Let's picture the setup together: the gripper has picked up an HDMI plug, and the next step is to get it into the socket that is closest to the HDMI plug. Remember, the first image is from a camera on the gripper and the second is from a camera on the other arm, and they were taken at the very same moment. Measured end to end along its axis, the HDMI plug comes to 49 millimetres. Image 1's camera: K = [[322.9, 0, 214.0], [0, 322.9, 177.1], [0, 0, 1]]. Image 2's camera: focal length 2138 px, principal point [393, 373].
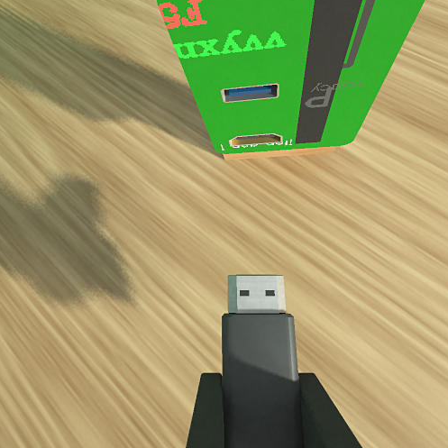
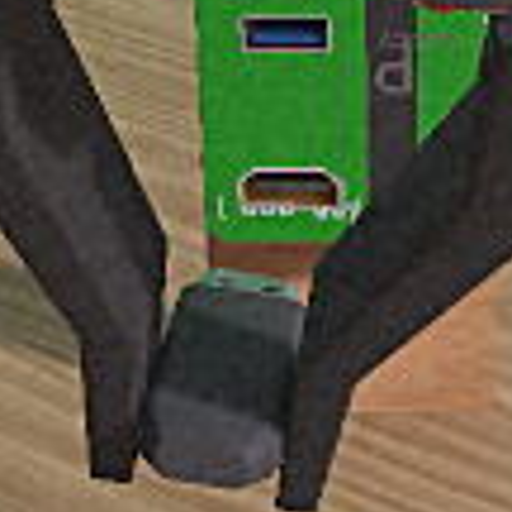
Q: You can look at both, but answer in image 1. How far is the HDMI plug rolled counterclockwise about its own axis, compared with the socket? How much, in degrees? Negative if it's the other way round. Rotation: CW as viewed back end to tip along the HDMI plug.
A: -10
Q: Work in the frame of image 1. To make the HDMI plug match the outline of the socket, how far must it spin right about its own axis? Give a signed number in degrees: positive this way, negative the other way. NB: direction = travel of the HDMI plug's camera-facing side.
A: -10
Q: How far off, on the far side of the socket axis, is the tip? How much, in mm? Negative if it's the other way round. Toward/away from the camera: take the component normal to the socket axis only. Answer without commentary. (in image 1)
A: 0
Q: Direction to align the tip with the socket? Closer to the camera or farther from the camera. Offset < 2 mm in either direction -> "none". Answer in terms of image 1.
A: none
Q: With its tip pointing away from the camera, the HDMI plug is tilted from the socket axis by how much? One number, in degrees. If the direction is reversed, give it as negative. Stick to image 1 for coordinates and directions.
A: 0
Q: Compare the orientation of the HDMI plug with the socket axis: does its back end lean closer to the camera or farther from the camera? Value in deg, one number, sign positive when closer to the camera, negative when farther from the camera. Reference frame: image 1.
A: 0
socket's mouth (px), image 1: [255, 139]
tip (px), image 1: [255, 275]
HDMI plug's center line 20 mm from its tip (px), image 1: [259, 365]
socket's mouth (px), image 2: [290, 187]
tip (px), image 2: [250, 288]
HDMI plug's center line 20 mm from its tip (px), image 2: [232, 353]
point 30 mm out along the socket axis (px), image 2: [269, 267]
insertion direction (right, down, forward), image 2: [0.05, -0.43, 0.90]
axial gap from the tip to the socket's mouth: 38 mm
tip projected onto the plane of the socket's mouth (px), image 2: [278, 185]
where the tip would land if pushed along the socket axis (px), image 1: [249, 139]
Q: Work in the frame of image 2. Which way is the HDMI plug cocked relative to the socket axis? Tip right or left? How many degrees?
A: 0°
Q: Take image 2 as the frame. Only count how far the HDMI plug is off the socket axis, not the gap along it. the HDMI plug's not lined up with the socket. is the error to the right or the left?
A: to the left
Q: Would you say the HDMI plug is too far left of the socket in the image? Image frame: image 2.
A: Yes
